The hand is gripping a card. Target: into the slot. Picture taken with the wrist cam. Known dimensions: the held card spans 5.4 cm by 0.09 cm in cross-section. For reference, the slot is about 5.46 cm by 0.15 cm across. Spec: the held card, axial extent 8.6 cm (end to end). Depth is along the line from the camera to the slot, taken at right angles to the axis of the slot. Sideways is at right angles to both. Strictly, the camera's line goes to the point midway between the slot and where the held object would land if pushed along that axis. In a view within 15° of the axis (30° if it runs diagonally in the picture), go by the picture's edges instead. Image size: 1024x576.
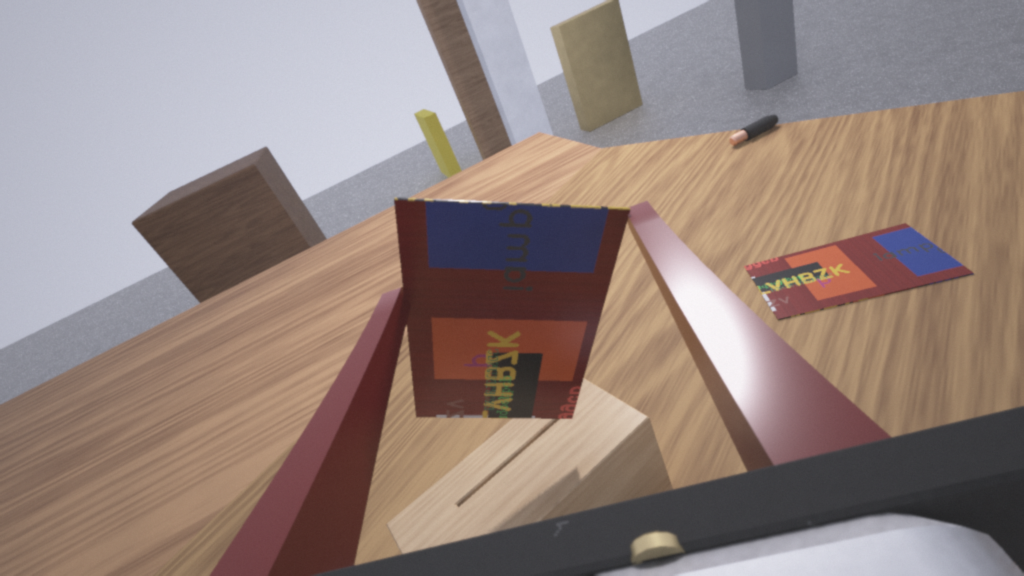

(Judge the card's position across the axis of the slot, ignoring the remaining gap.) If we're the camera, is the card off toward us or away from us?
toward us

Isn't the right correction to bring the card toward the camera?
No

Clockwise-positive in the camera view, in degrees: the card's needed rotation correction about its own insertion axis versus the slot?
-34.5°

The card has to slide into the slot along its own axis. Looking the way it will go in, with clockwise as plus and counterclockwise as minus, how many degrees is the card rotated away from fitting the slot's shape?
+34.5°

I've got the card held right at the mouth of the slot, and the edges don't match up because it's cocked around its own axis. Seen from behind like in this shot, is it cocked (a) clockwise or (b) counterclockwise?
a

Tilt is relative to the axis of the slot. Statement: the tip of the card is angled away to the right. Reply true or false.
false

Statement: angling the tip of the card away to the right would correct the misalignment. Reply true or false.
true

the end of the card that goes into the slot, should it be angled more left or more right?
right

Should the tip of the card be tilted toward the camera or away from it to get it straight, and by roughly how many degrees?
Toward the camera, 20.2°

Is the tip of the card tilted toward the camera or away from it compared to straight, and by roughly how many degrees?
Away from the camera, 20.2°

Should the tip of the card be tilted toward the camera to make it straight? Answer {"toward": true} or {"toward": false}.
{"toward": true}
